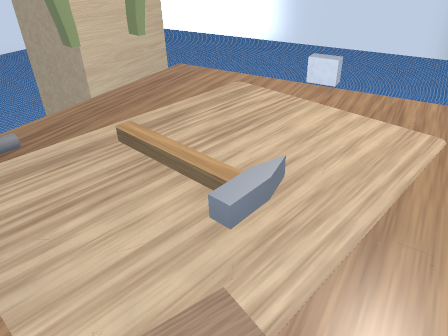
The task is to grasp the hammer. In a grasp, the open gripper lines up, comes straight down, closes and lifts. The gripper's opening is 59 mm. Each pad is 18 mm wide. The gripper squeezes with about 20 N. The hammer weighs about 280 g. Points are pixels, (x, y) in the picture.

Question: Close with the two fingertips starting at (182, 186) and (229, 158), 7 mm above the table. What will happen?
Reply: It's held firmly, and lifts cleanly.
